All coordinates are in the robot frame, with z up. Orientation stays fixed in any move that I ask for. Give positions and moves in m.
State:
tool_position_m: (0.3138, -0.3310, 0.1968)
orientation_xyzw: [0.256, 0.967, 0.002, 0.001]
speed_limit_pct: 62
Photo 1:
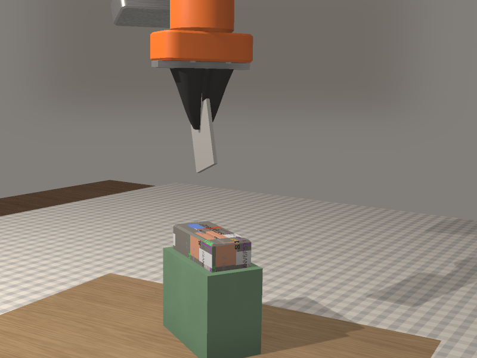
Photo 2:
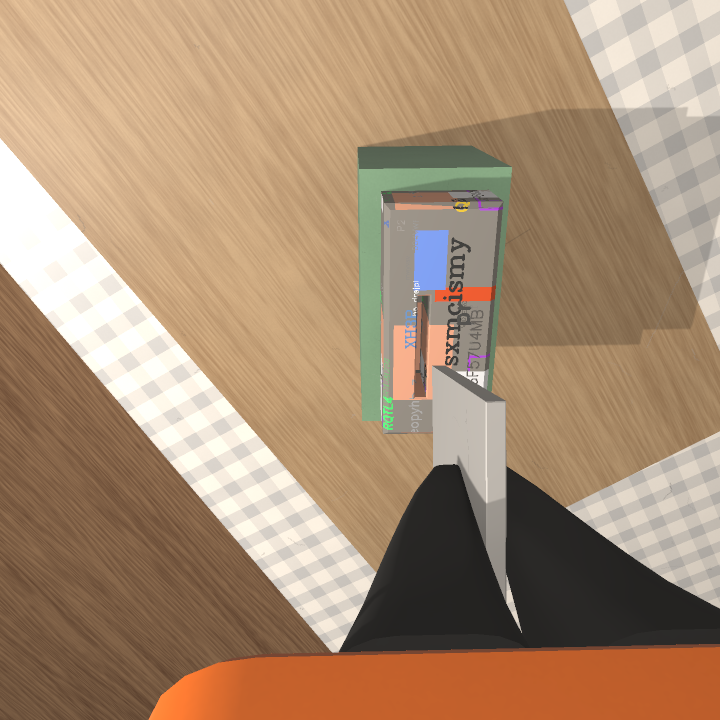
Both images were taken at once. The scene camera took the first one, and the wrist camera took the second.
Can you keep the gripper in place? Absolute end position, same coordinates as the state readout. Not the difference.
(0.3138, -0.3310, 0.1968)
